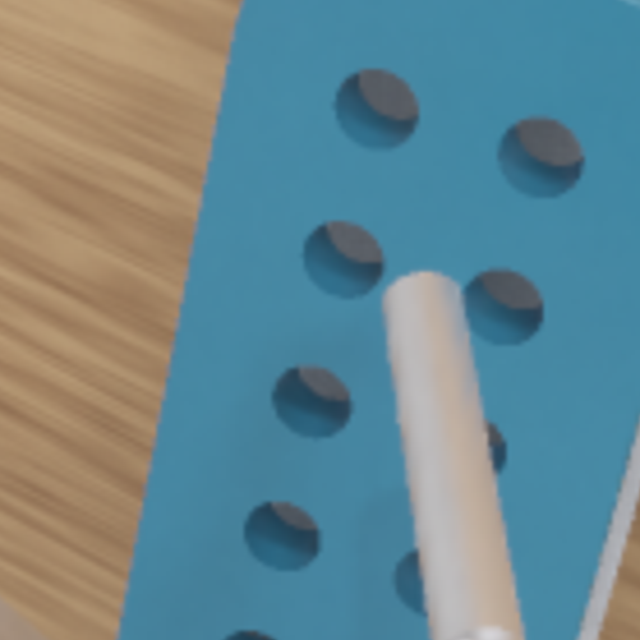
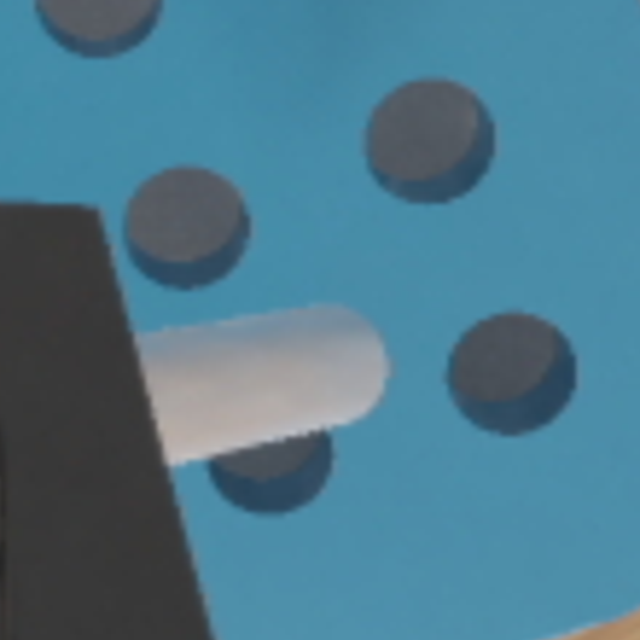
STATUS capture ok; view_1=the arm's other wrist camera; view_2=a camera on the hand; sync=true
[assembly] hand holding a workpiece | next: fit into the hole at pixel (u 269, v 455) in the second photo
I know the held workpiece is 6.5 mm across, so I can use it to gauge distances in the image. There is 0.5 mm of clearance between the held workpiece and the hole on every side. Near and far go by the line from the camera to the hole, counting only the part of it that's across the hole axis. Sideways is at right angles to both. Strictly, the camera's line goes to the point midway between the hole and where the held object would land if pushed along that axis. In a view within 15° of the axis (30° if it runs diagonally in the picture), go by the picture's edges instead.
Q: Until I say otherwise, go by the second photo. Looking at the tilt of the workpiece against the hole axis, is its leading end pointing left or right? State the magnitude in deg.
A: right, 28°
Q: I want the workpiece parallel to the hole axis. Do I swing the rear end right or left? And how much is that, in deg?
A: right, 28°
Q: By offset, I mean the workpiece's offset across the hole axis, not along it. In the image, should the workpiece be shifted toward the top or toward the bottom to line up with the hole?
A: Toward the bottom
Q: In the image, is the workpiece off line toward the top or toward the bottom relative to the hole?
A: Toward the top
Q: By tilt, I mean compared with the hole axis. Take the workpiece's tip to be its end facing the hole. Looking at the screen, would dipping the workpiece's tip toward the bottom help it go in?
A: No
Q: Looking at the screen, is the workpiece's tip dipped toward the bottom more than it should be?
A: Yes
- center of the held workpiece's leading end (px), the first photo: [421, 295]
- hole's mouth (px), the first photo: [540, 158]
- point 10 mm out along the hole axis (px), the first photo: [517, 202]
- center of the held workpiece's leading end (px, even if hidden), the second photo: [333, 363]
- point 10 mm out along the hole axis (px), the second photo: [281, 503]
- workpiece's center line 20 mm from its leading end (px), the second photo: [168, 396]
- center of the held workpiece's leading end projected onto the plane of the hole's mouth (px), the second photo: [309, 302]
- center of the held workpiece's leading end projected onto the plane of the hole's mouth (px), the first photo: [461, 223]
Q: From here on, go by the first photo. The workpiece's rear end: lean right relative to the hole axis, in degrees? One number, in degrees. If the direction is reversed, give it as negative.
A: 27
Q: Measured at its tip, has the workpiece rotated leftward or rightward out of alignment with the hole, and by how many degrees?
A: Leftward, 27°
